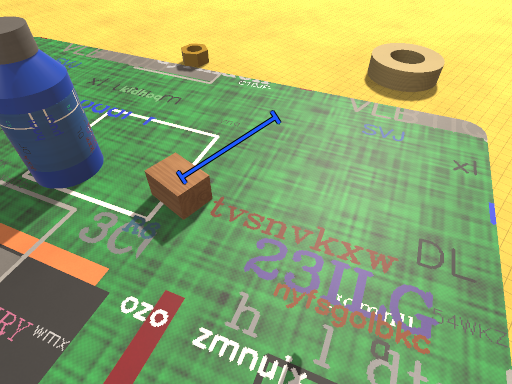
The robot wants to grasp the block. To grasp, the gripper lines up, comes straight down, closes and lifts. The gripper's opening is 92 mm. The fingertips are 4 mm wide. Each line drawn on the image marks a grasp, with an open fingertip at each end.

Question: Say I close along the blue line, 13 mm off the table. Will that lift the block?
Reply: No.
